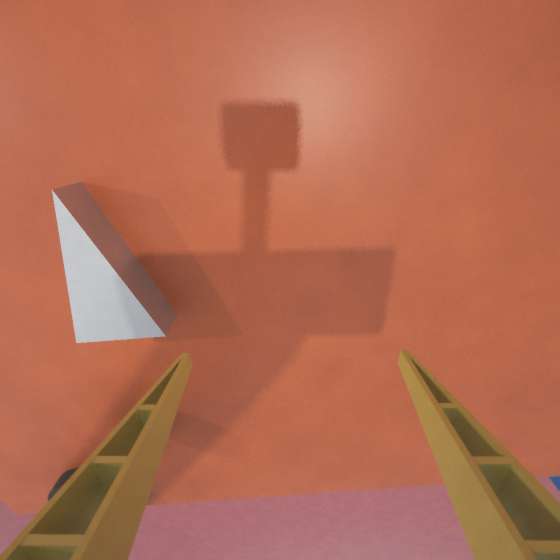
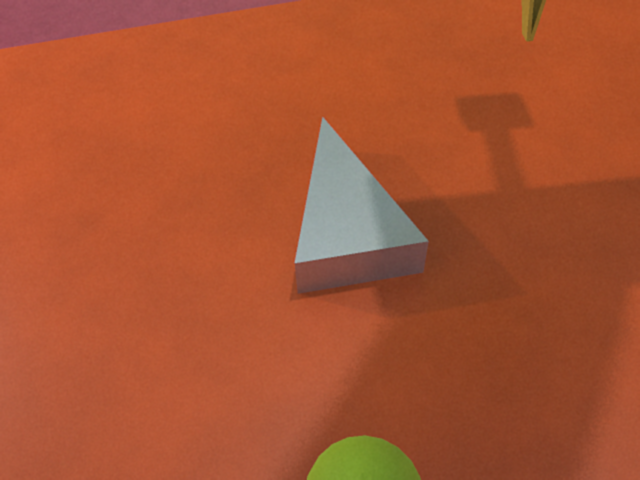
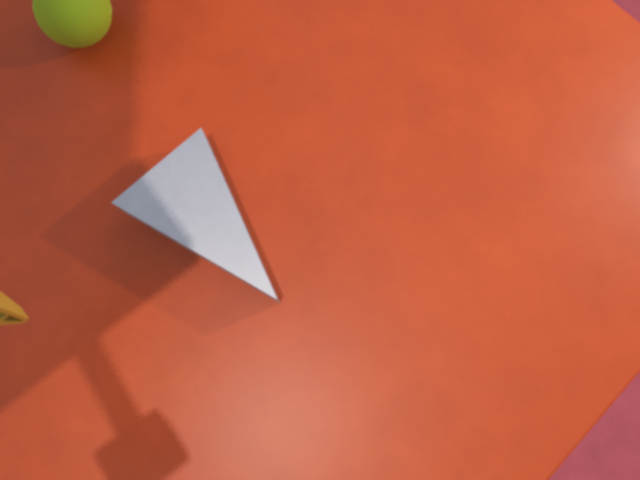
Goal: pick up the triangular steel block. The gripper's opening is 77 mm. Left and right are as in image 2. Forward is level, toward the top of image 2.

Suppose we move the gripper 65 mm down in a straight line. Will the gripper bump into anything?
No.
